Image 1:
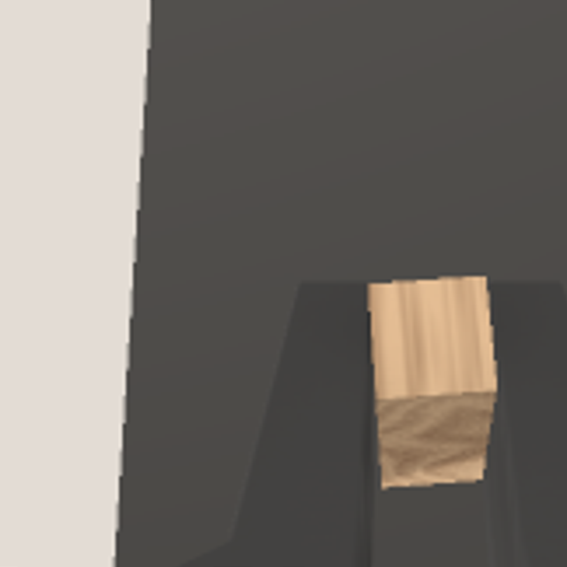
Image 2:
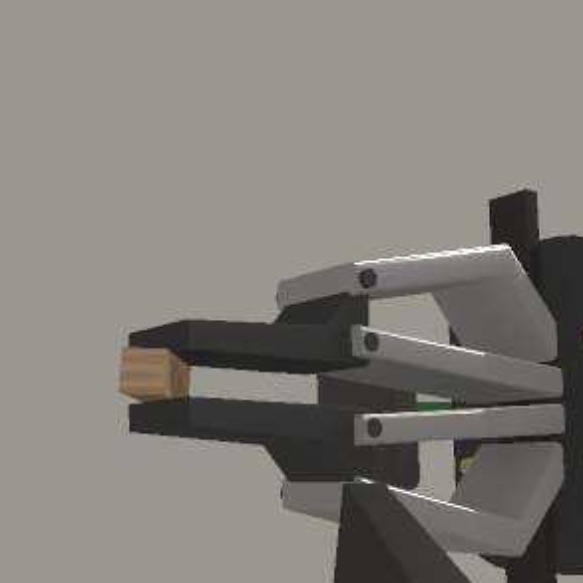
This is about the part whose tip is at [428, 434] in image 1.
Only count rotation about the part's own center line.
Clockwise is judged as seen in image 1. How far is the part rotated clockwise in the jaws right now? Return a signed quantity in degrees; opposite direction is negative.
-4

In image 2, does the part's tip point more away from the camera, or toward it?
Toward
